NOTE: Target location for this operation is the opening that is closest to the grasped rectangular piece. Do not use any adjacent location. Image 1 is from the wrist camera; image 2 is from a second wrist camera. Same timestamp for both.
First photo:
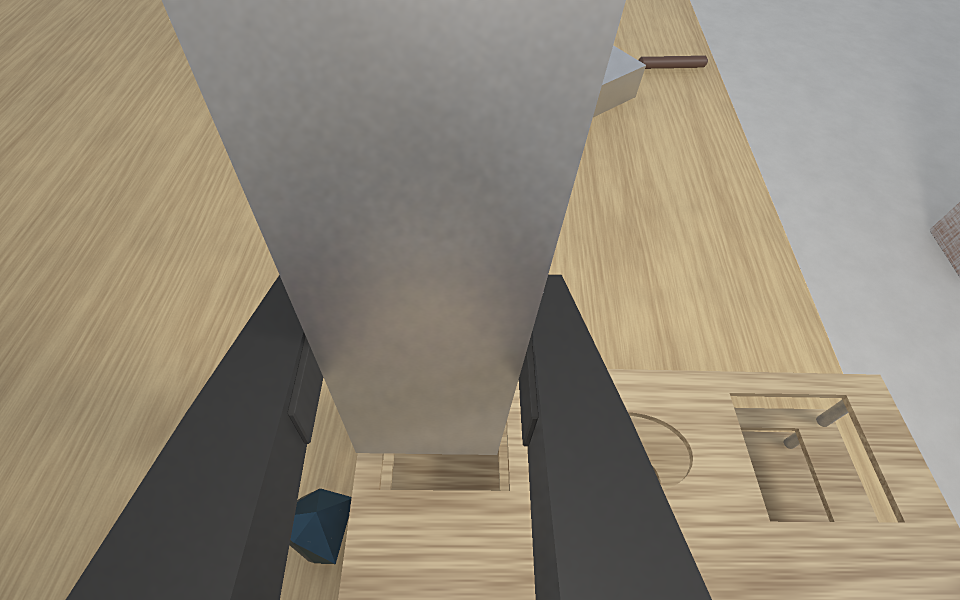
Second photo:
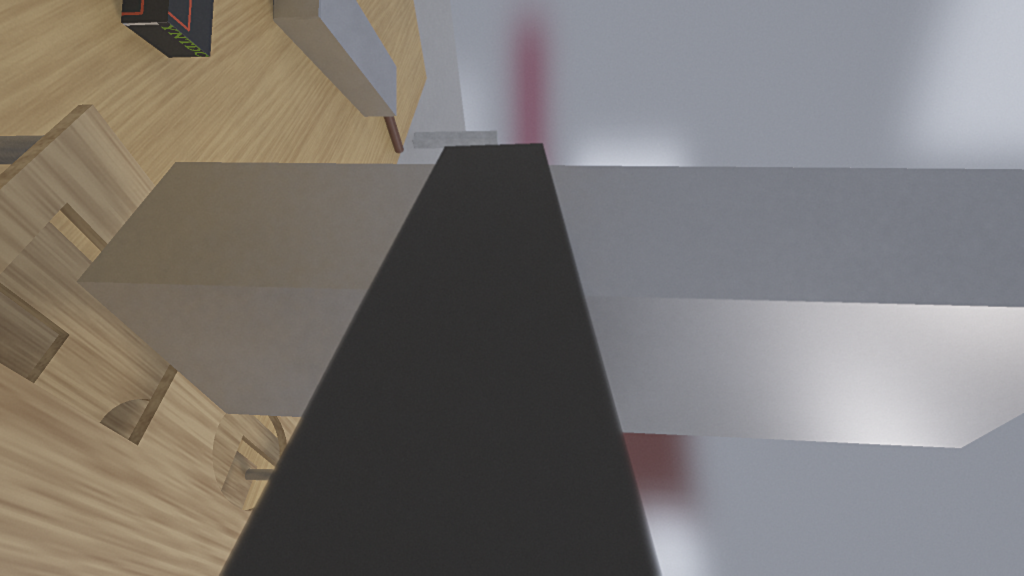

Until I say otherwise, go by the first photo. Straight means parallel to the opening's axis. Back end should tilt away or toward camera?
away

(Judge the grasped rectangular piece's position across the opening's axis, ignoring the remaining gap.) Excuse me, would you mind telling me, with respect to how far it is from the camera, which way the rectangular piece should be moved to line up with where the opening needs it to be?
Nearer the camera

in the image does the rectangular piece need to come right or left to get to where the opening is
right

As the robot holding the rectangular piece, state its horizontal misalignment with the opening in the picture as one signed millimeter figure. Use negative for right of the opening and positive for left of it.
+5 mm

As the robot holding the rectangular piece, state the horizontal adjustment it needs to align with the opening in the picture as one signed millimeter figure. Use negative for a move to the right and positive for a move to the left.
-5 mm
